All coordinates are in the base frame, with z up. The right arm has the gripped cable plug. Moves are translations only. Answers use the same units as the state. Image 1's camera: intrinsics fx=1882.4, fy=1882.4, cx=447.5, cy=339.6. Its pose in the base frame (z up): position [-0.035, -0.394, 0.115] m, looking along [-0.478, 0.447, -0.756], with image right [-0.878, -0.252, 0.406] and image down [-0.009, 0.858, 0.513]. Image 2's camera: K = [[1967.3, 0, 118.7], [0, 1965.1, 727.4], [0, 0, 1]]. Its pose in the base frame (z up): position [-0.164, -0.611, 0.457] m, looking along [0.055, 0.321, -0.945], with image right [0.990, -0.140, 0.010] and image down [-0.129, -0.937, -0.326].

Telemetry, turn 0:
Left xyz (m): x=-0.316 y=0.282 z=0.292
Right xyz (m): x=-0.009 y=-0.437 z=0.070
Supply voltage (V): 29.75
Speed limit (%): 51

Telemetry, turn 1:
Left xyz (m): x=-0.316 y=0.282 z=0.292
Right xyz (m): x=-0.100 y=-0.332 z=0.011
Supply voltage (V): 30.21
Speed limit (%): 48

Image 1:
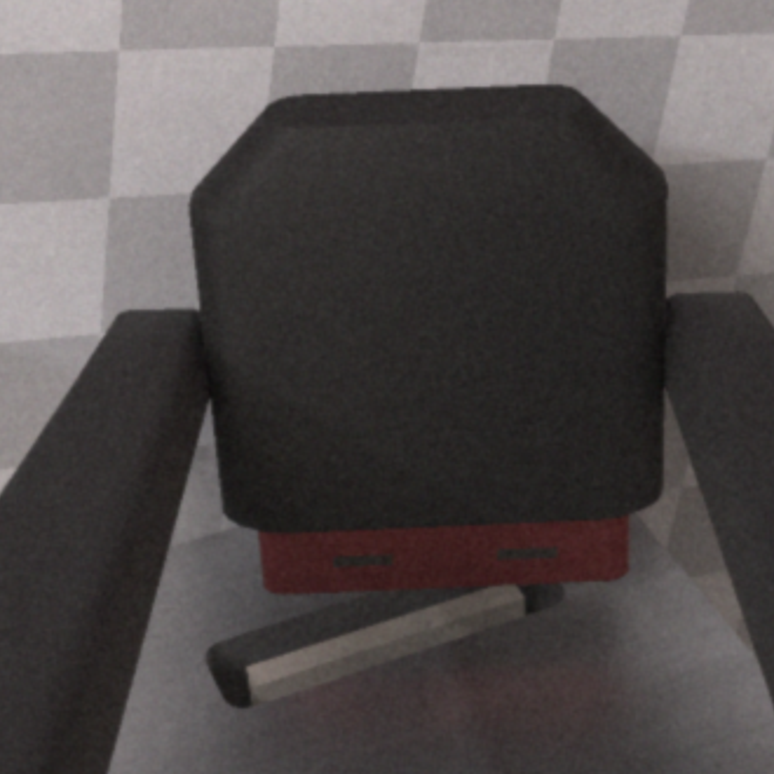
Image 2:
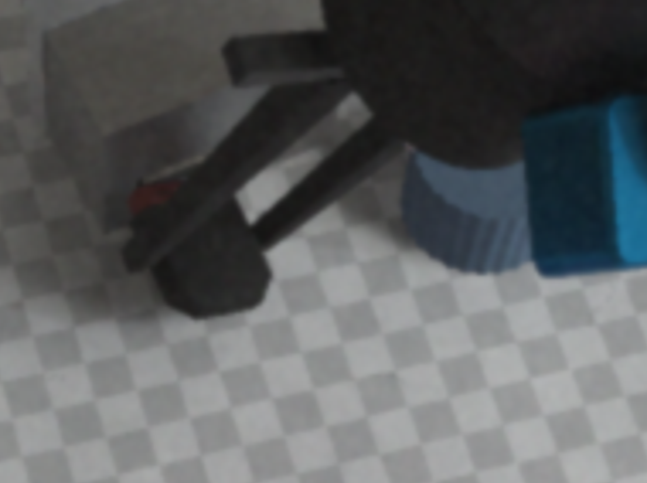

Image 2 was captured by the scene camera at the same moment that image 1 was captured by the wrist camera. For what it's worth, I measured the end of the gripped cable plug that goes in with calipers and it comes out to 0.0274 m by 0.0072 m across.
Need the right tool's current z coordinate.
0.011 m
